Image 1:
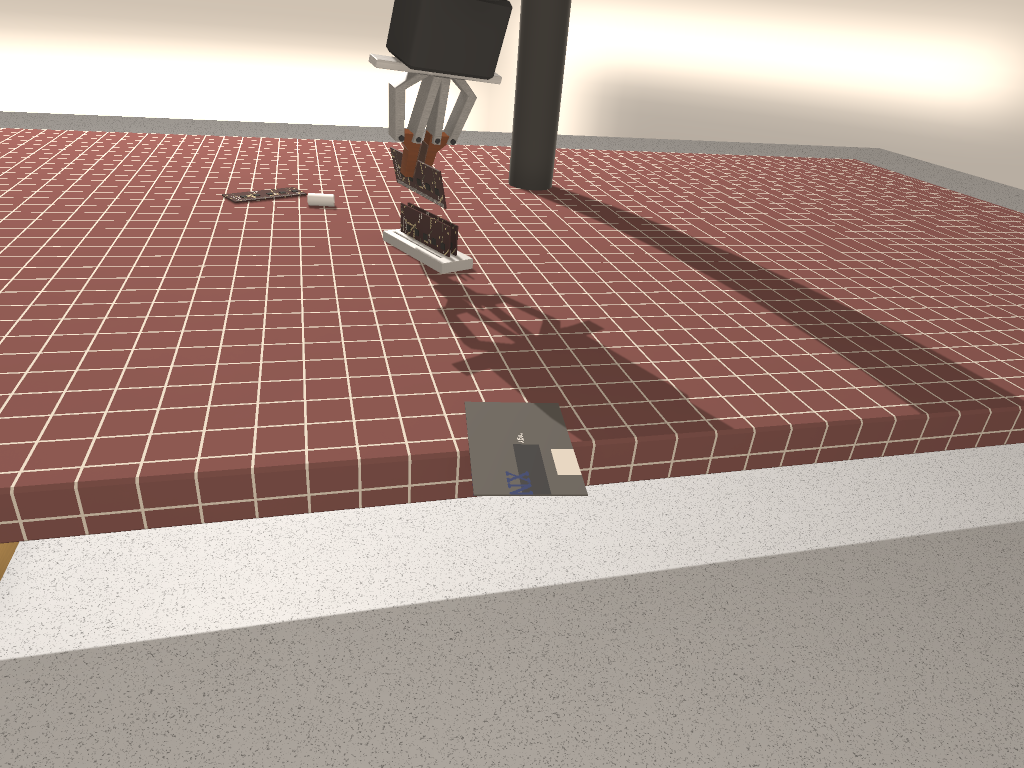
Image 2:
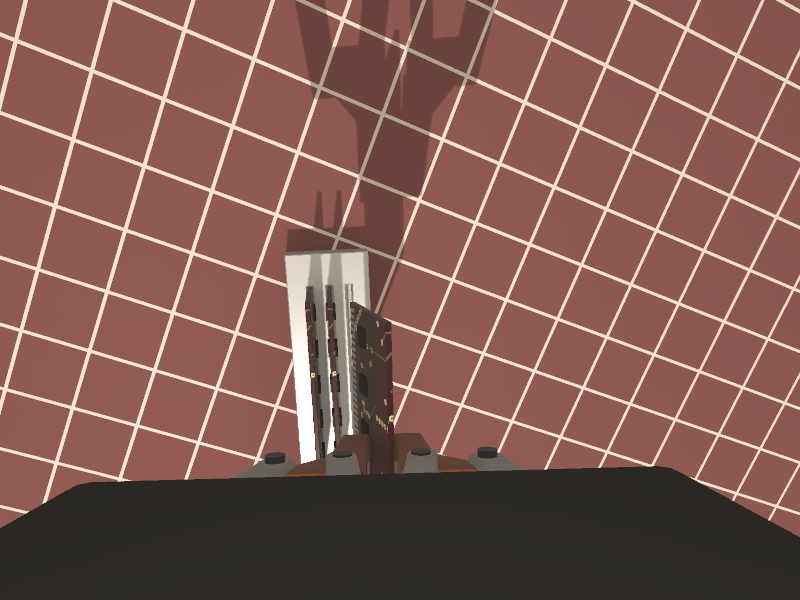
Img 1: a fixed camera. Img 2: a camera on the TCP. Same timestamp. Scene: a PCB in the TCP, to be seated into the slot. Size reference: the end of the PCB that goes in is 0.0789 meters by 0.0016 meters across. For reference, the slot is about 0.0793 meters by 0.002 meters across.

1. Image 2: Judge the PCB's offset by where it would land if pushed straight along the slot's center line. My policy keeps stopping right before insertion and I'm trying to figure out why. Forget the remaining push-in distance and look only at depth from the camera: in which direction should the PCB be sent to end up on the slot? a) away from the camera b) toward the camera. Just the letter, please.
a

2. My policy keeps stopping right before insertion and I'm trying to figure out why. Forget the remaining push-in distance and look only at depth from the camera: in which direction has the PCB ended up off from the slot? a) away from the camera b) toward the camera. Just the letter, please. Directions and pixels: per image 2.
b

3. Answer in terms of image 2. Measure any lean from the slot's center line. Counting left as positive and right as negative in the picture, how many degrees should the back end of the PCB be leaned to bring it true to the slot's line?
14.3°

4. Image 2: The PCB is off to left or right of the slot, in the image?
Left
